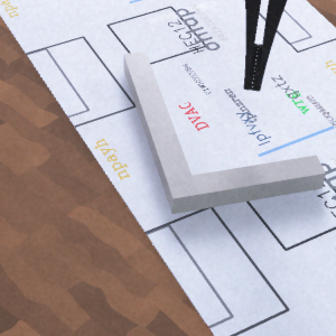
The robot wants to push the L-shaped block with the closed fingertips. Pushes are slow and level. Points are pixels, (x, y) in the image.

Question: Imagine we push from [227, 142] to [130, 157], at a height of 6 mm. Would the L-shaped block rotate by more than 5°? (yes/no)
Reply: no

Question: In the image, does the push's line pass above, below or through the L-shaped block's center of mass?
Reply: Through it

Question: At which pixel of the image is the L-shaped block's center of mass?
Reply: [194, 146]
